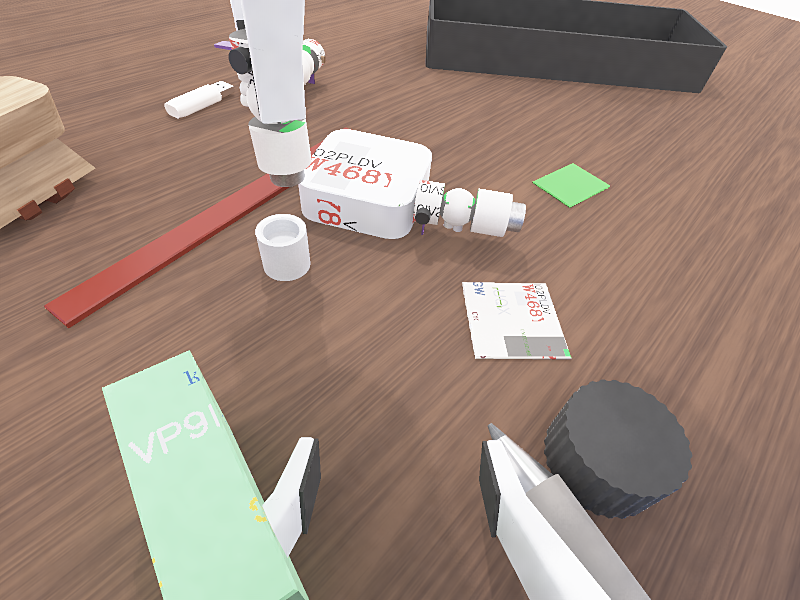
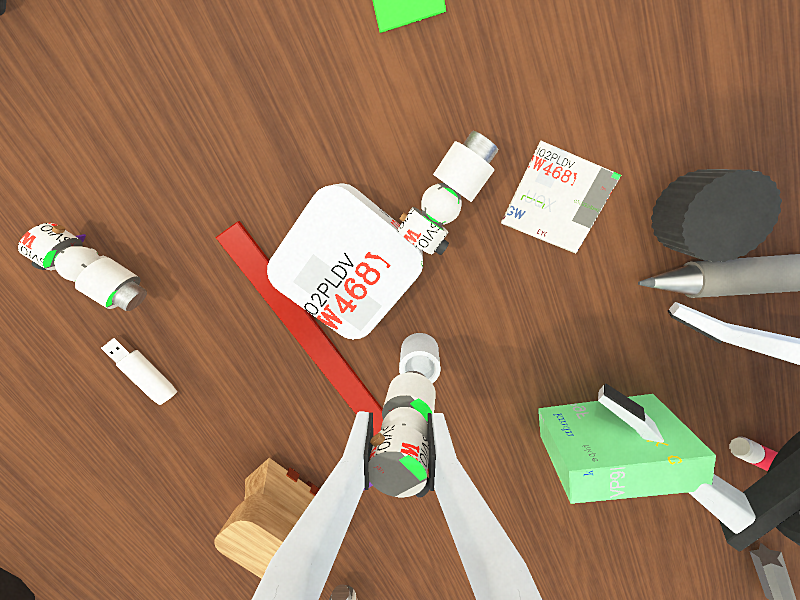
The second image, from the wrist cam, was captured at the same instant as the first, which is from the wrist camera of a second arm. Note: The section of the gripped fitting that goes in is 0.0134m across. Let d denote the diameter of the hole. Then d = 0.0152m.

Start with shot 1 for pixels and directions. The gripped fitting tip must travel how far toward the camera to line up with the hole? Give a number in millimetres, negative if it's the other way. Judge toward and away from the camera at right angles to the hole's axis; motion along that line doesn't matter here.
3.6
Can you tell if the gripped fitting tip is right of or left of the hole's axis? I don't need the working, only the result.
right
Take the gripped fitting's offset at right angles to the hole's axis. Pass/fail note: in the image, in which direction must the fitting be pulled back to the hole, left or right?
Left
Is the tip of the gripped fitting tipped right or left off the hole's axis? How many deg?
right, 2.0 degrees
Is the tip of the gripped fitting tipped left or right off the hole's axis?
right
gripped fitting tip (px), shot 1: (288, 178)
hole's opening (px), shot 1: (280, 229)
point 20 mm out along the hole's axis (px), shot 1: (273, 190)
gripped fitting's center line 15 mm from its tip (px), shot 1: (281, 142)
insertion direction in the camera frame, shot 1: [-0.07, 0.65, 0.76]
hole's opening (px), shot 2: (419, 369)
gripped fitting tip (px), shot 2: (413, 382)
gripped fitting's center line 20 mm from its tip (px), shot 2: (408, 412)
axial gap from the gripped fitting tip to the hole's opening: 22.0 mm
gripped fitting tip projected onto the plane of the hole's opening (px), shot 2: (414, 358)
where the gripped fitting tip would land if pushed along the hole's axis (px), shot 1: (294, 222)
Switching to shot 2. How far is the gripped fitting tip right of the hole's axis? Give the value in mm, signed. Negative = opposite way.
-2.7
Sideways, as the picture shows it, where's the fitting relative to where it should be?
Too far left
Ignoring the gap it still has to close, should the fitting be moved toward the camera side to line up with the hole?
No
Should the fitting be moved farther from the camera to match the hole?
Yes
